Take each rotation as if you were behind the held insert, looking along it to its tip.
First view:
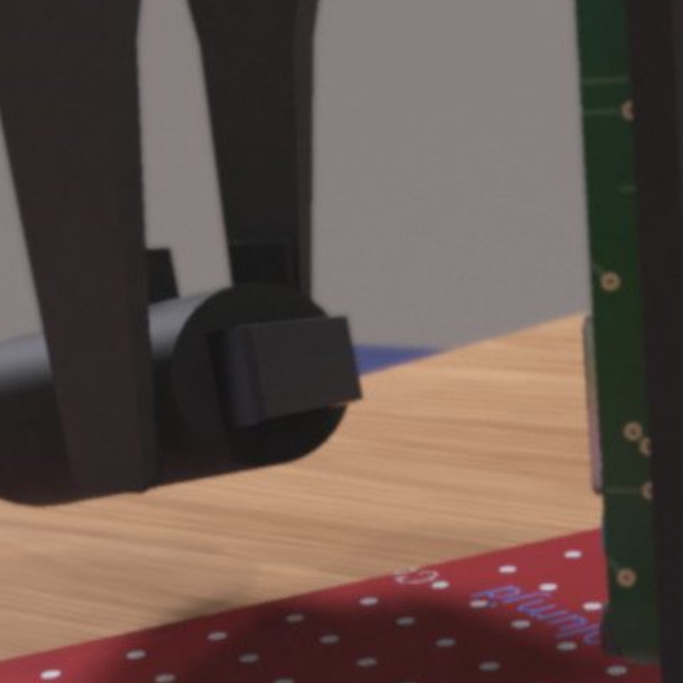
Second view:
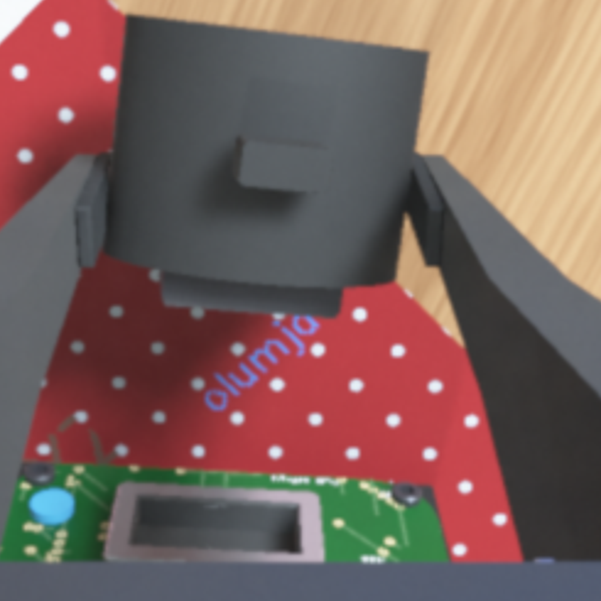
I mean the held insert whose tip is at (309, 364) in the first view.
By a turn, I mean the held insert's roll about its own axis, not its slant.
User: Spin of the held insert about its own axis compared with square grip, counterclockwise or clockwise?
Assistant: Counterclockwise

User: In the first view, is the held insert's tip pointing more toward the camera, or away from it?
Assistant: Toward

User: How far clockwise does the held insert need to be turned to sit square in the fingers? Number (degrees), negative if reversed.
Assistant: +8
